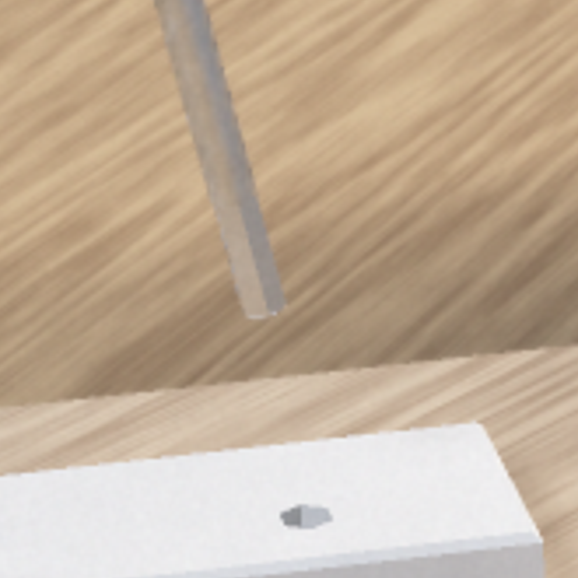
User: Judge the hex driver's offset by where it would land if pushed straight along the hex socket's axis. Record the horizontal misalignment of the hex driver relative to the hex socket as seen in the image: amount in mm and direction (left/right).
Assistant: 2.5 mm left

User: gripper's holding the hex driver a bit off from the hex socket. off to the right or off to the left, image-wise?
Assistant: to the left

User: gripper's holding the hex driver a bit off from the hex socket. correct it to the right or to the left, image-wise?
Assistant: to the right

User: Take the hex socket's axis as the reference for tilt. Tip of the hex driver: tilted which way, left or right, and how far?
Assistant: 12° to the right
